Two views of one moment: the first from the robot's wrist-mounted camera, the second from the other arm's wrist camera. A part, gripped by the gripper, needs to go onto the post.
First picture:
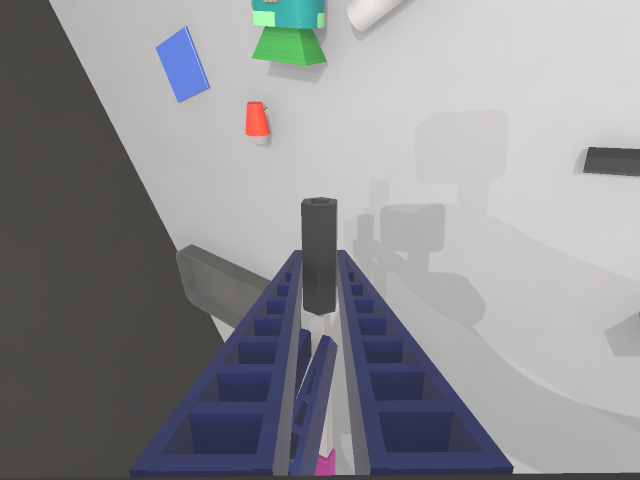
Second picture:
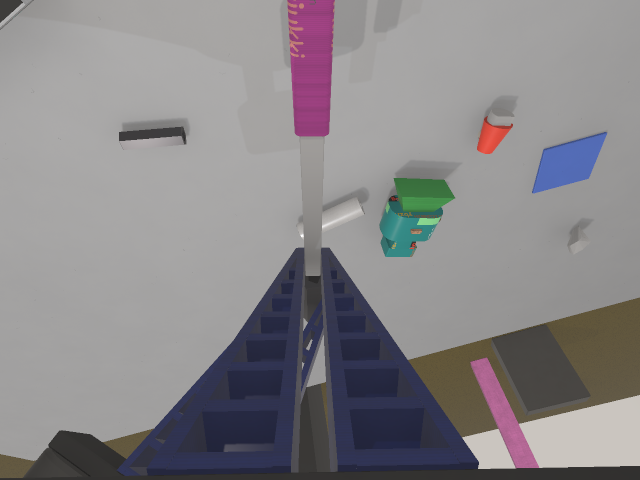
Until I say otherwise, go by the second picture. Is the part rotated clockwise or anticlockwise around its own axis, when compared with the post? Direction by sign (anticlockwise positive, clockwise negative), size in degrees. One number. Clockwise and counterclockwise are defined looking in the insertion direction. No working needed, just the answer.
21.8
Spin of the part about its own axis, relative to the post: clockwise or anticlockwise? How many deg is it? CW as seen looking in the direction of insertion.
anticlockwise, 21.8°
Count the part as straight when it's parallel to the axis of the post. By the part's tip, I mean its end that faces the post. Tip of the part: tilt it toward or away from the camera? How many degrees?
Away, 2.1°
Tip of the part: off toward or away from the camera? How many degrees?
Toward, 2.1°
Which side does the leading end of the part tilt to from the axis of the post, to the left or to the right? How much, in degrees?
right, 0.2°
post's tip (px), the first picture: (320, 314)
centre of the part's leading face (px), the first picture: (320, 306)
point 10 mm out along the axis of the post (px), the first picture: (319, 292)
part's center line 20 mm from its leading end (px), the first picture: (320, 260)
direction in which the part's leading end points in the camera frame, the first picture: [0.00, 0.95, 0.32]
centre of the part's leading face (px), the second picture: (312, 274)
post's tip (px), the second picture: (312, 270)
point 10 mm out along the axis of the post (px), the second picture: (313, 281)
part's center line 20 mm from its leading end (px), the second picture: (312, 293)
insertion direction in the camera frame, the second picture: [0.01, -0.55, -0.83]
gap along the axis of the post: 3.5 mm
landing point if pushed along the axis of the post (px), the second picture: (312, 270)
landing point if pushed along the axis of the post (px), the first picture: (320, 314)
